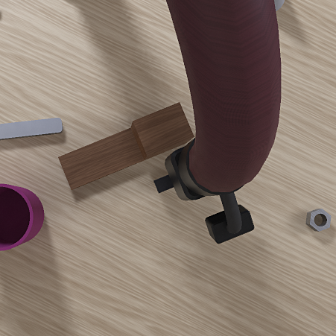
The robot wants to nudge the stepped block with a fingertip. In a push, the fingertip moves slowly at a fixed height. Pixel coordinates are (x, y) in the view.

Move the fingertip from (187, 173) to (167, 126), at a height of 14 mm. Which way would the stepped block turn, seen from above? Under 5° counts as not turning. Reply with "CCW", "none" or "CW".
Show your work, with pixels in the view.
In the view, it goes mostly up.
The center of mass is at (145, 139).
The push's line passes right of the center of mass.
Pushing up, right of the center of mass, turns it counterclockwise.
Answer: CCW
